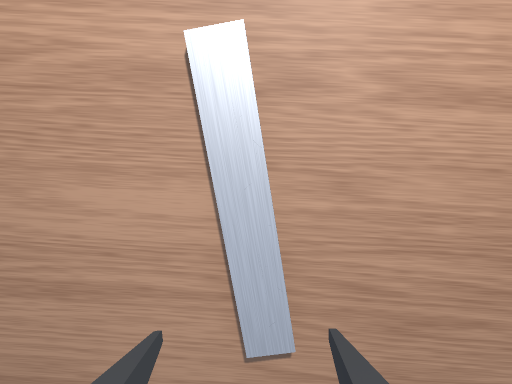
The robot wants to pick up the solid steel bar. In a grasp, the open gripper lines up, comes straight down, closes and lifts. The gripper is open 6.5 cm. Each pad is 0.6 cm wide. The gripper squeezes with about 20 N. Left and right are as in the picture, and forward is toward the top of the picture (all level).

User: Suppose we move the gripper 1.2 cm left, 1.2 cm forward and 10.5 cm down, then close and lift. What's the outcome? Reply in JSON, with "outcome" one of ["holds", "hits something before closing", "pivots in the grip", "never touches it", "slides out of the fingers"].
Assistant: {"outcome": "never touches it"}

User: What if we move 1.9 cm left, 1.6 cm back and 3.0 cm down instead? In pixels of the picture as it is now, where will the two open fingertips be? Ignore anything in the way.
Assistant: [145, 323] and [275, 322]

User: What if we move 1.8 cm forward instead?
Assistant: [159, 295] and [330, 292]

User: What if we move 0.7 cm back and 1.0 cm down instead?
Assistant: [171, 335] and [322, 333]

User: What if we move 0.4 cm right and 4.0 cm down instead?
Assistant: [195, 285] and [321, 282]
